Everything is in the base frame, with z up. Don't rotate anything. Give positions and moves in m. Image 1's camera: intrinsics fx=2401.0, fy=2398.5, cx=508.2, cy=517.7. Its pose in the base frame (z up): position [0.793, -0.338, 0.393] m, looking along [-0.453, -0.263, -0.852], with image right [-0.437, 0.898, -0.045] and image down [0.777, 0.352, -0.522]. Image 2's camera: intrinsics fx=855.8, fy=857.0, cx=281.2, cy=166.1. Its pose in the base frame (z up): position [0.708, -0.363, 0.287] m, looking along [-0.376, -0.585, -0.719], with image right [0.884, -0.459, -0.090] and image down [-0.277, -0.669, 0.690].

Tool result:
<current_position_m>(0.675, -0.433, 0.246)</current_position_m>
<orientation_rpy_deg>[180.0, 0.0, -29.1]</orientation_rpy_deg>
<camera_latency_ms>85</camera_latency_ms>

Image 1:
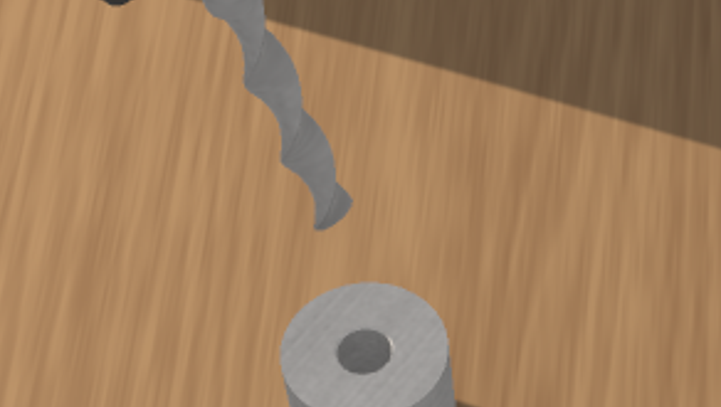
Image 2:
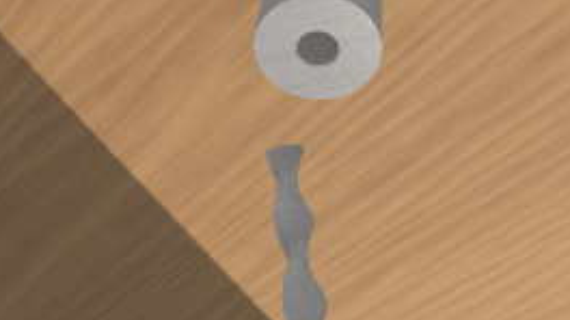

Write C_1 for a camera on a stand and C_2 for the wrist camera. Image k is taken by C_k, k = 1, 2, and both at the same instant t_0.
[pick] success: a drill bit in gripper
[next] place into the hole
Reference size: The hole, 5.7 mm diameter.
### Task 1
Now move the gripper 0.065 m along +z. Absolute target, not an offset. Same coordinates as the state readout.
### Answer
(0.675, -0.433, 0.311)

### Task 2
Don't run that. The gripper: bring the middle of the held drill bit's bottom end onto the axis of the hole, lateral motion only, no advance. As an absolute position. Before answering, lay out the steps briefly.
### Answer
Now at (0.675, -0.433, 0.246)
Move by (0.007, 0.006, 0.000)
x: 0.675 + 0.007 = 0.682
y: -0.433 + 0.006 = -0.427
z: 0.246 + 0.000 = 0.246
So: (0.682, -0.427, 0.246)
